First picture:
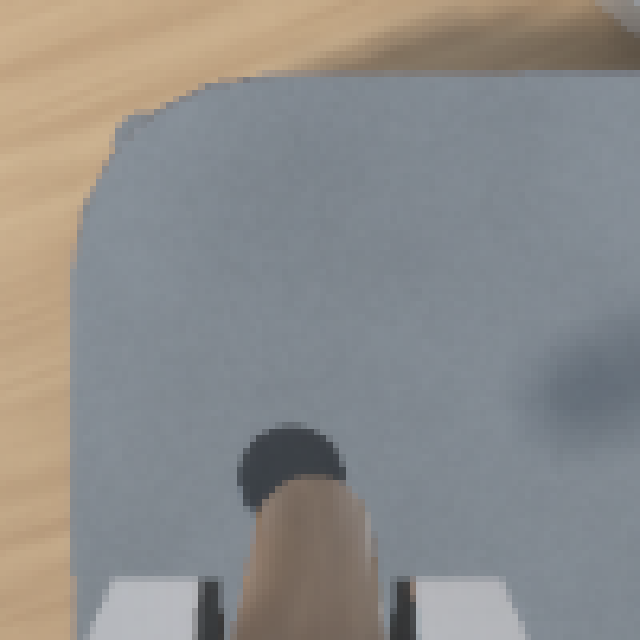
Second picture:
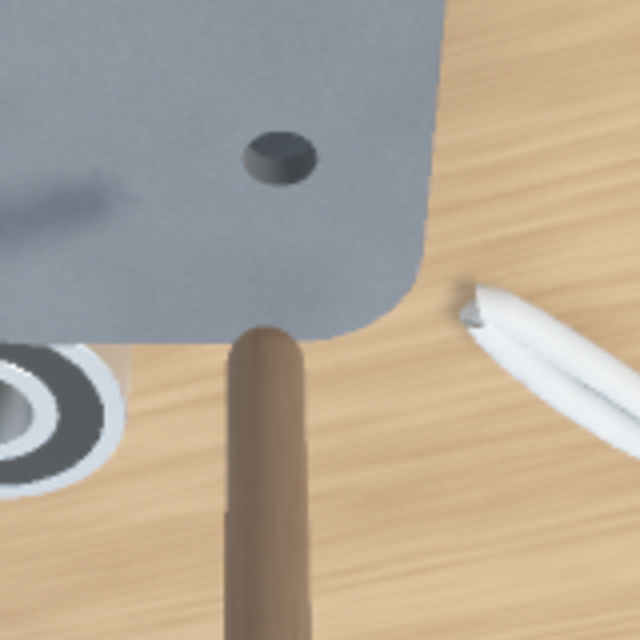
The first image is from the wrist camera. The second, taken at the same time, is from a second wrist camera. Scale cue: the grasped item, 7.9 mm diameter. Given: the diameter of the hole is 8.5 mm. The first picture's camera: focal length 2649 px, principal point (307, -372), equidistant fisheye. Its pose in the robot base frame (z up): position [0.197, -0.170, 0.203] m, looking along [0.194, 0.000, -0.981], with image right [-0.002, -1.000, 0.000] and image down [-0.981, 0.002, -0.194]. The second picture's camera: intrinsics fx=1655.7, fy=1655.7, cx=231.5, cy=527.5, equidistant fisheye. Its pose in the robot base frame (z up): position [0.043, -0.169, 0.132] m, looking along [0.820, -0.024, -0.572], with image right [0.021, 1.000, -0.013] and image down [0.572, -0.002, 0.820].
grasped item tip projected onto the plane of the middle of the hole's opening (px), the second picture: (265, 159)
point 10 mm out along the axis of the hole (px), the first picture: (290, 494)
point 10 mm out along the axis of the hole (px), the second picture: (280, 220)
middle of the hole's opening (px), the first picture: (291, 478)
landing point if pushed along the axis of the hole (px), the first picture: (312, 477)

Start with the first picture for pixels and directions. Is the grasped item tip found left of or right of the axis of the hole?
right

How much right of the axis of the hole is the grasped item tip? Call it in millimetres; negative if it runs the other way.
1.7
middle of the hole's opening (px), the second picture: (280, 159)
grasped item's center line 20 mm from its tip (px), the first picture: (312, 568)
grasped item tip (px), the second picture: (265, 335)
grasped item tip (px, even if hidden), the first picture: (313, 526)
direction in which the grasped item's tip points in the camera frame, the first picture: [0.01, 0.20, 0.98]
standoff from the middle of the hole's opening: 26.9 mm
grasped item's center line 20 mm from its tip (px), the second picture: (266, 494)
